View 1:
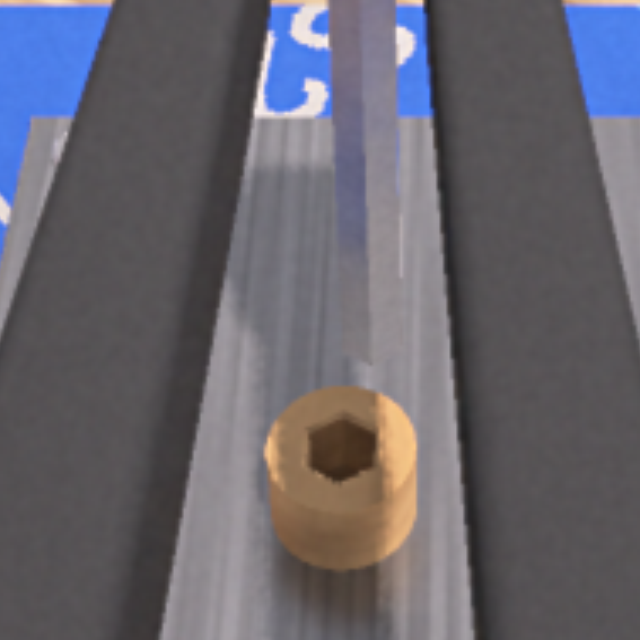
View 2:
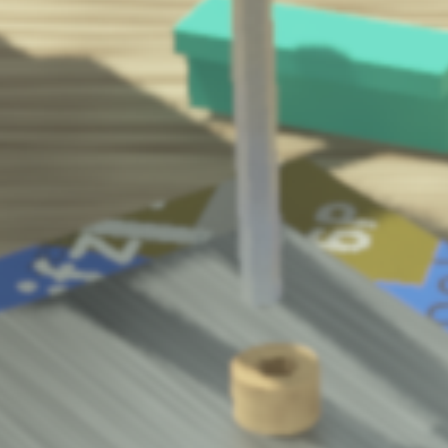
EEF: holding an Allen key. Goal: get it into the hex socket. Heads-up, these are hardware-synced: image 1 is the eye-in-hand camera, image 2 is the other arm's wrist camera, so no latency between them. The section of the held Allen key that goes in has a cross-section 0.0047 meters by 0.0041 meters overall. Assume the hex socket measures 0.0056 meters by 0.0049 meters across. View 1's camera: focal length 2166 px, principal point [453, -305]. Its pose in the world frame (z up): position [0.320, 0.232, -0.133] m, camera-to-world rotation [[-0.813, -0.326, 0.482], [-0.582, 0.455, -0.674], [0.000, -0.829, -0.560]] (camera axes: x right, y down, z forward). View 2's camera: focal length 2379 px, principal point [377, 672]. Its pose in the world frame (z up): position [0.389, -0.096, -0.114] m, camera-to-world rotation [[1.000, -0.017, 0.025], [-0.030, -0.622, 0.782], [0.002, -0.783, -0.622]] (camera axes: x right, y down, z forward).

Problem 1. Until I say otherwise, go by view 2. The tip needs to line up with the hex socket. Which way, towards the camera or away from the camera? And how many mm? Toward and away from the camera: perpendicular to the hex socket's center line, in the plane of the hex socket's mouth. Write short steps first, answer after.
View 2: tip at [261, 299], hex socket at [276, 365]
View 1: tip at [372, 341], hex socket at [341, 447]
Let g be the gap along the axis, d the offset away from view 2's camera, and s the offset to the right in view 2
s ≈ -1.5 mm
In view 2 it looks 7.8 mm out along the axis: 0.86 g + 0.52 d = 7.8
In view 1 it looks 6.8 mm out along the axis: 0.6 g - 0.62 d + 0.5 s = 6.8
Solving: g = 10.4 mm, d = -2.1 mm
Answer: 2.1 mm away
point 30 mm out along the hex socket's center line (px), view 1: [327, 151]
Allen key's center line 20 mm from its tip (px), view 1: [366, 136]
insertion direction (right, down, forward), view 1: [0.00, 0.83, 0.56]
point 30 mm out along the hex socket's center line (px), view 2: [269, 139]
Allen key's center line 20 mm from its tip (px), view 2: [256, 145]
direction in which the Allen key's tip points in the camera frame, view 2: [0.00, 0.78, 0.62]
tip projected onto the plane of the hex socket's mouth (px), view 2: [263, 374]
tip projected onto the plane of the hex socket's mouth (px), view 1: [375, 436]

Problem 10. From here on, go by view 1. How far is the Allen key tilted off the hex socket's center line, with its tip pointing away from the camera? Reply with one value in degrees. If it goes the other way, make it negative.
0
